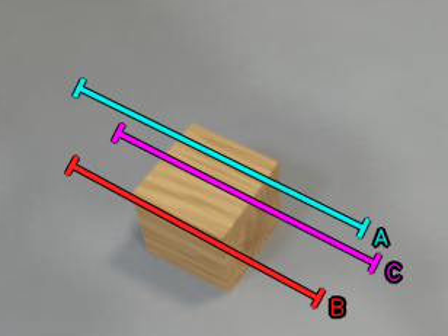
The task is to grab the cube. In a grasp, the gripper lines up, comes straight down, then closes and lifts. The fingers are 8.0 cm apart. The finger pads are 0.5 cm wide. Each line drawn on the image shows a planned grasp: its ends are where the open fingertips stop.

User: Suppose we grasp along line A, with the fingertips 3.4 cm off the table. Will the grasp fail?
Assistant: Yes.
